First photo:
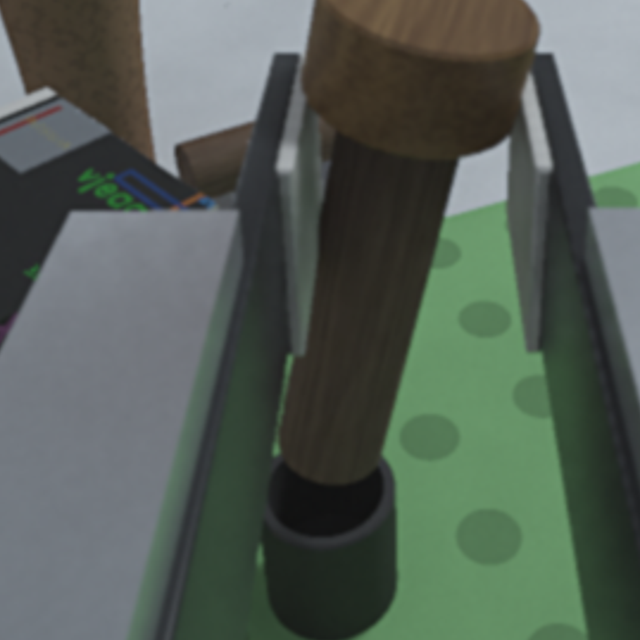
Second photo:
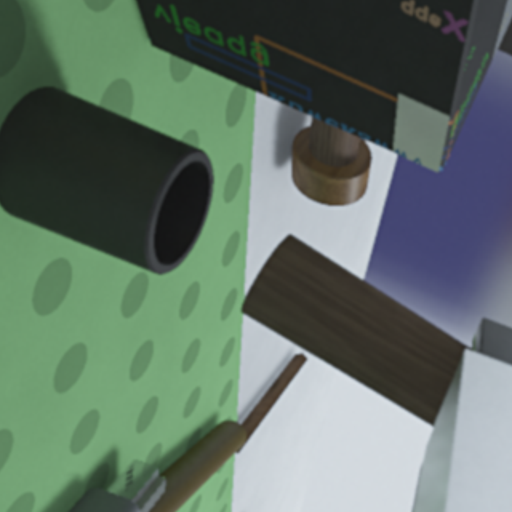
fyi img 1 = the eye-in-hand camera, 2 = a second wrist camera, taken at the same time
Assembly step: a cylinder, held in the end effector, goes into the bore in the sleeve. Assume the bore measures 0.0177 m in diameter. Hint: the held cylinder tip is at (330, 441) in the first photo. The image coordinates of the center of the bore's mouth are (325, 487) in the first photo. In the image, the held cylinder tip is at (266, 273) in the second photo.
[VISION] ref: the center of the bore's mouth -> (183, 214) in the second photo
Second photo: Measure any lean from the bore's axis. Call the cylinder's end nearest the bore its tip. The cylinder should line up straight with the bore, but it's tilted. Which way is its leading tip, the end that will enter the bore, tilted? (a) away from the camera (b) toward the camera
b
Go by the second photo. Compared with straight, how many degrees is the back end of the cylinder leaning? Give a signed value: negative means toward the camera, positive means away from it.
+6°
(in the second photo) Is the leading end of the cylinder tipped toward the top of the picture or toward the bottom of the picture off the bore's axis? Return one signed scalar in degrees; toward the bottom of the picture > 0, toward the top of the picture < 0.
-10
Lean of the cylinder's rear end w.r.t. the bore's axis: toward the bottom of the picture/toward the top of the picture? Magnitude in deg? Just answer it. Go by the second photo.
10° down
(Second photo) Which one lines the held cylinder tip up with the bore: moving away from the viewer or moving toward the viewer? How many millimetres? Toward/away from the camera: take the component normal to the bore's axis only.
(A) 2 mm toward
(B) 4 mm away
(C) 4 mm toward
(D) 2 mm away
B
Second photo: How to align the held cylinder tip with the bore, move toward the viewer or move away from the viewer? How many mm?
4 mm away
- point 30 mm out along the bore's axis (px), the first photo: (315, 342)
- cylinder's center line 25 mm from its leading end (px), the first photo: (361, 304)
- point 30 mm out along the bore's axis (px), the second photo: (360, 287)
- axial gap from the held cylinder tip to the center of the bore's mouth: 16 mm
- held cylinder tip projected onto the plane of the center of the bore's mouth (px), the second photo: (164, 231)
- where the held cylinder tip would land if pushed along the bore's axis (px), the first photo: (335, 517)
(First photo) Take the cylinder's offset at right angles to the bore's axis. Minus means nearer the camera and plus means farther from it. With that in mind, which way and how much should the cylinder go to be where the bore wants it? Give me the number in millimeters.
+6 mm
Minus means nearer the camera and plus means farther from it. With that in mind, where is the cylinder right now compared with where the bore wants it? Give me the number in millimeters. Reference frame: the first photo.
-6 mm
